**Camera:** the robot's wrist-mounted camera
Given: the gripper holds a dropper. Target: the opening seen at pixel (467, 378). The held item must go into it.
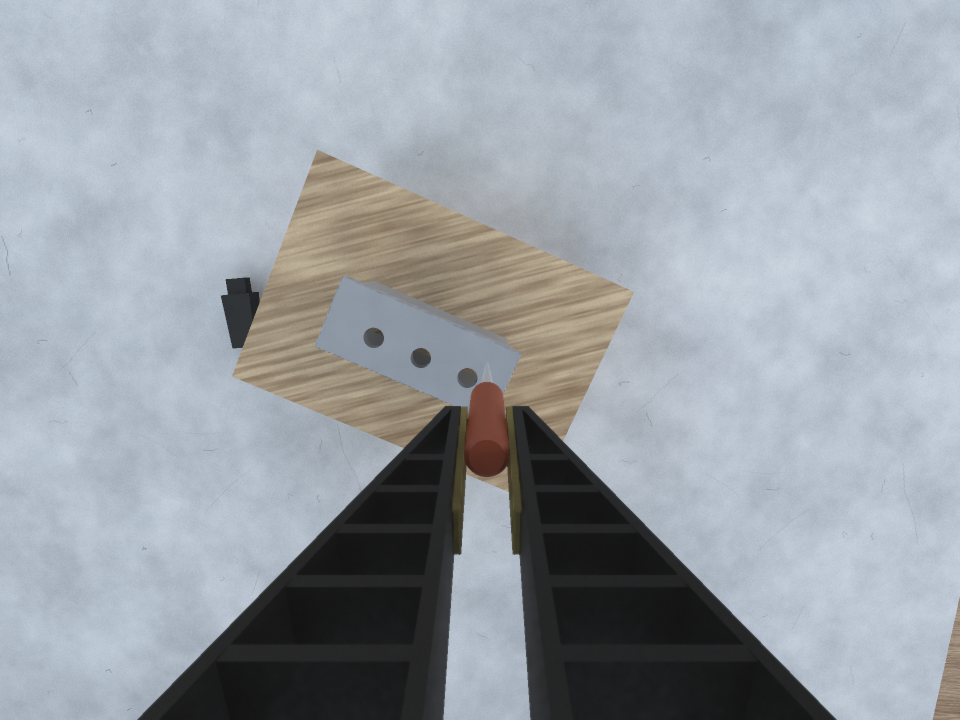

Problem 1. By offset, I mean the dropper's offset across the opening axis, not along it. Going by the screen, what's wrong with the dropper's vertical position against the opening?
It's high

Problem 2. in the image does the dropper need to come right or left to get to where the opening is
left
